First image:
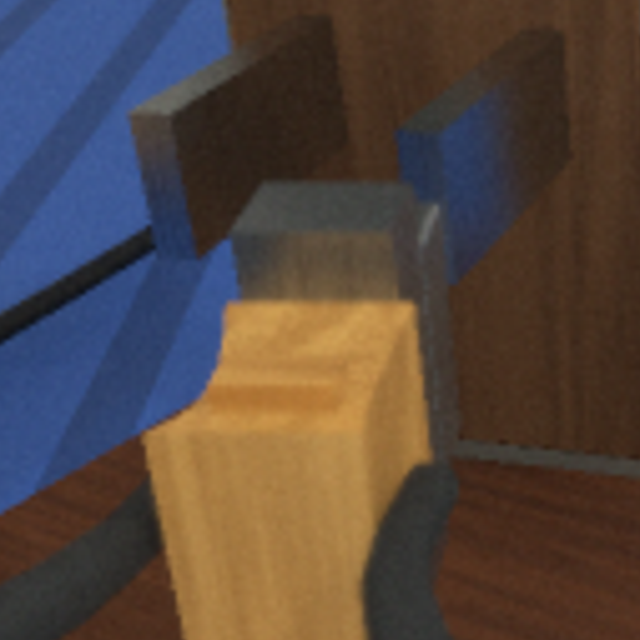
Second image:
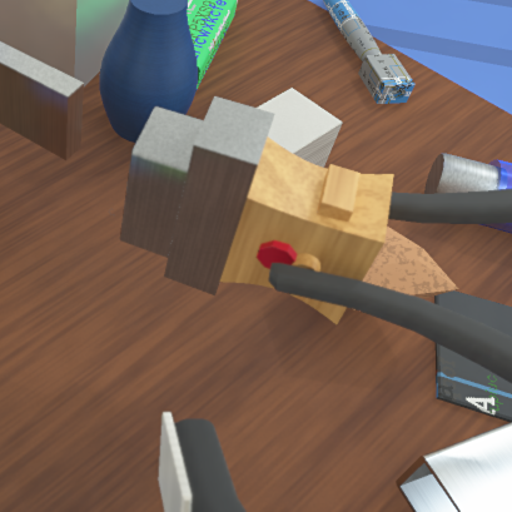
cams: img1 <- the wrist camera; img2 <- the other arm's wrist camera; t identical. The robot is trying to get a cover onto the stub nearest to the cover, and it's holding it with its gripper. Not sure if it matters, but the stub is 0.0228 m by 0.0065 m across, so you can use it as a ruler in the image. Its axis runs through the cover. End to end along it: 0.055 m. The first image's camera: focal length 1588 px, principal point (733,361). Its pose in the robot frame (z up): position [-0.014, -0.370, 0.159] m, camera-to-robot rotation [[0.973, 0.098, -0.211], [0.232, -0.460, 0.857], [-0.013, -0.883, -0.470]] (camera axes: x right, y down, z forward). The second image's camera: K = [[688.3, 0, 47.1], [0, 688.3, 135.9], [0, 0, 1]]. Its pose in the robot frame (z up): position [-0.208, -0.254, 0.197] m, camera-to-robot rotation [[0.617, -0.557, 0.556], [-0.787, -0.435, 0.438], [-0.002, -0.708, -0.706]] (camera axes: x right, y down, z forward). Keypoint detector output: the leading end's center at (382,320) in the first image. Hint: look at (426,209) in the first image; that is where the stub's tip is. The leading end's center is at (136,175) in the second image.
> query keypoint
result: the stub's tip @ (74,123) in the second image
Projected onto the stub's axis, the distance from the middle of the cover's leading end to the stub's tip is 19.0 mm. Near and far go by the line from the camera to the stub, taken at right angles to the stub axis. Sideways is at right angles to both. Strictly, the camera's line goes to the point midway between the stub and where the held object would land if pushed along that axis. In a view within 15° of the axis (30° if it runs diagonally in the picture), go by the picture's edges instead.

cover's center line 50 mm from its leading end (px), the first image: (288,538)
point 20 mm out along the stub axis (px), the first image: (364,267)
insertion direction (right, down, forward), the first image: [0.23, -0.46, 0.86]
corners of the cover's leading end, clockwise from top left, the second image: (155,104), (141,195), (118,242), (131,151)
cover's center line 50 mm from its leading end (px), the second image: (340,243)
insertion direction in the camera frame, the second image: [-0.79, -0.43, 0.44]
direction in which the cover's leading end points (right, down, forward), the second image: [-0.91, -0.30, 0.29]
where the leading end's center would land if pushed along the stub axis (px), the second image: (76,142)
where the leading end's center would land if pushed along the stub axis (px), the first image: (439,262)
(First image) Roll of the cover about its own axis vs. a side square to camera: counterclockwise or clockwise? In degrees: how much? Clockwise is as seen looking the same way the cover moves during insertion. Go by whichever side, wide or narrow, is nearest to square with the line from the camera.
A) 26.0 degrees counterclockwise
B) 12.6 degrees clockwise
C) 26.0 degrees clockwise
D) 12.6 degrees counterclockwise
A
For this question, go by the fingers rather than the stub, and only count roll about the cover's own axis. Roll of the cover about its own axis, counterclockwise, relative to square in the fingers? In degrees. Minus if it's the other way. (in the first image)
0.0
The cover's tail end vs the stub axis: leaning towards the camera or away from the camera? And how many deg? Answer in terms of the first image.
towards, 9.4 degrees
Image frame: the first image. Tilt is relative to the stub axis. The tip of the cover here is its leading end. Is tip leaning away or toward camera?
away
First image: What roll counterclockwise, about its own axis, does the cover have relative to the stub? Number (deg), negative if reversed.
-0.8
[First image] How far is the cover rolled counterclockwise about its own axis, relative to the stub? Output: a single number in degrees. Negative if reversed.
-0.8
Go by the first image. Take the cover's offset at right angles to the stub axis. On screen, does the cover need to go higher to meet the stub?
Yes
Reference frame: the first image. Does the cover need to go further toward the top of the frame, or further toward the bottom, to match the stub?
Further toward the top
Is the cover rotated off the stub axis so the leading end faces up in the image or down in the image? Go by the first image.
up
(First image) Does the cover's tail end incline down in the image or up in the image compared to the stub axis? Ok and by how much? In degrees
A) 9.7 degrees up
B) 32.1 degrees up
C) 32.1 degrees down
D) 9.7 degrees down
D
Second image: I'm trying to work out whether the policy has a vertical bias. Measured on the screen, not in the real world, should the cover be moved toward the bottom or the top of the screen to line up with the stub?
Top
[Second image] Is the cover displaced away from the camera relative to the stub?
Yes
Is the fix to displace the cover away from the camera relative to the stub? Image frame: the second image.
No
